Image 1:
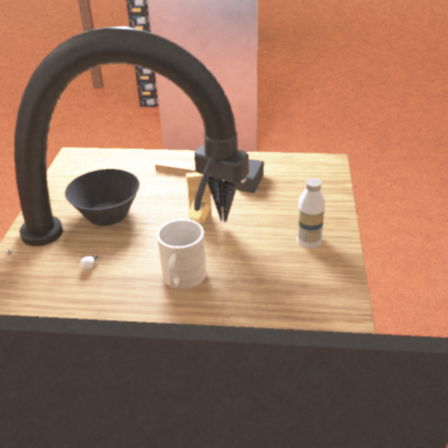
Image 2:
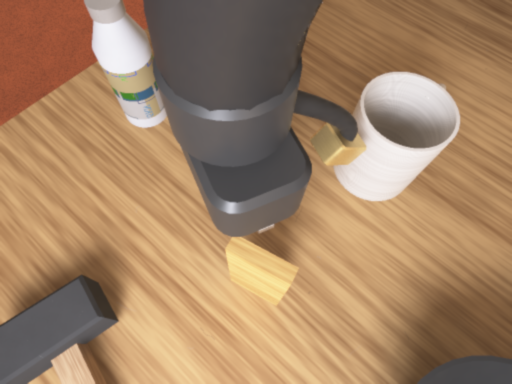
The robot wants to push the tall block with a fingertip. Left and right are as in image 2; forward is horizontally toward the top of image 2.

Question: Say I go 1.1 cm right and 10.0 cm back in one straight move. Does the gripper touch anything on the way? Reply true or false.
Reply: true
